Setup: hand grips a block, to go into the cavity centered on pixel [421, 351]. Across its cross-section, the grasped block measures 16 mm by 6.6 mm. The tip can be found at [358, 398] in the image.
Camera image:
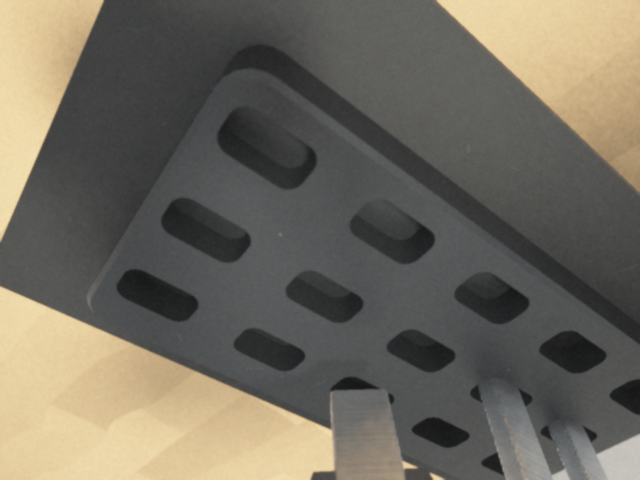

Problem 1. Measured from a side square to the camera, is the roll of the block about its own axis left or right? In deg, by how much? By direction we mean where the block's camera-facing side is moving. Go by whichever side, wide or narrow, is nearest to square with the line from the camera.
Right, 7°
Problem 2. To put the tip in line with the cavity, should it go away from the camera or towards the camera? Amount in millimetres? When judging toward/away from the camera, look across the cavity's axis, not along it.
Away, 4.5 mm
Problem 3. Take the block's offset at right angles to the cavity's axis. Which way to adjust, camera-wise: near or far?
Far.
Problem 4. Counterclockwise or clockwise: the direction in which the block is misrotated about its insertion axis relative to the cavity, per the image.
counterclockwise
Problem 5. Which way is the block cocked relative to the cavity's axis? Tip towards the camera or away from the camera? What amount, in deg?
Away, 12°
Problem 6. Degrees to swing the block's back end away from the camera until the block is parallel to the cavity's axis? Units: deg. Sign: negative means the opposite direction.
12
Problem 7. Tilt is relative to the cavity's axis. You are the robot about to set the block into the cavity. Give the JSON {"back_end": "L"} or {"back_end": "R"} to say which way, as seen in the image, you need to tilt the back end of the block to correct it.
{"back_end": "L"}
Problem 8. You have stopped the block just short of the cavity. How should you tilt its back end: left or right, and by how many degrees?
Left, 4°
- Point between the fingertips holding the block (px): [369, 475]
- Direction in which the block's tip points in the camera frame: [-0.03, -0.41, 0.91]
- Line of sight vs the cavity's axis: 51°
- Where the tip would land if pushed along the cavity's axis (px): [355, 349]
